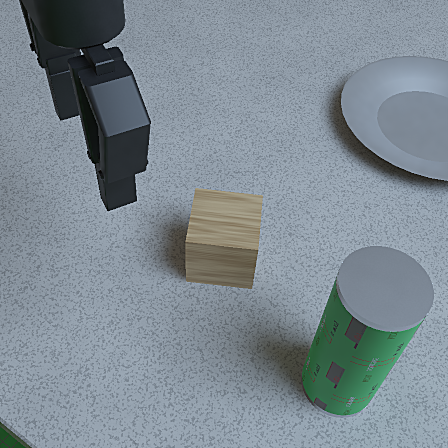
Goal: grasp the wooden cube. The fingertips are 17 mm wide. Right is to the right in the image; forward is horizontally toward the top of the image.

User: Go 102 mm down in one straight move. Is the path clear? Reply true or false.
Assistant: true
